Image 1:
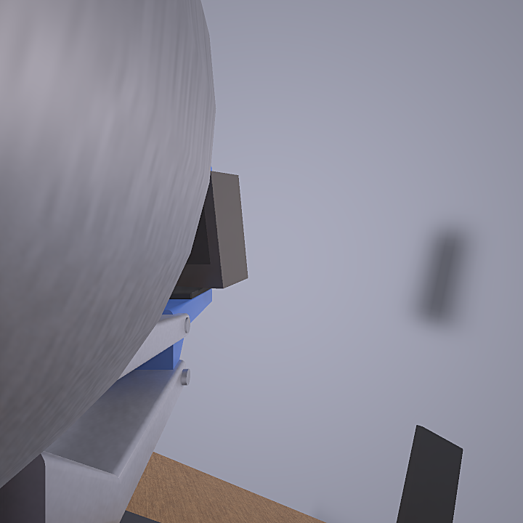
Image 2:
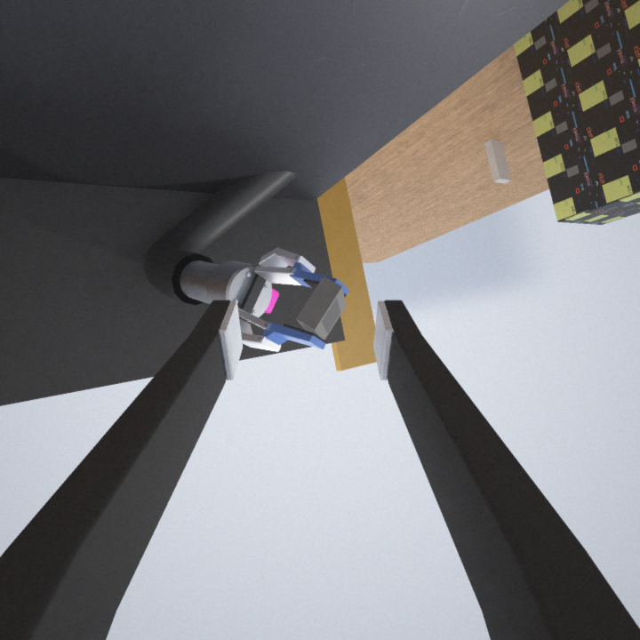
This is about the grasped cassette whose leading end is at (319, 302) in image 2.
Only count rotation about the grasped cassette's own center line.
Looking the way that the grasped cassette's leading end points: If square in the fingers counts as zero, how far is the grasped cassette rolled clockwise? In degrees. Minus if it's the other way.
-9
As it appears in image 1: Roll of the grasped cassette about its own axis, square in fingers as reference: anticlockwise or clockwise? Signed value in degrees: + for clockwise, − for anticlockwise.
-9
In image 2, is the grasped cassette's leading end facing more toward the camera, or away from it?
Toward
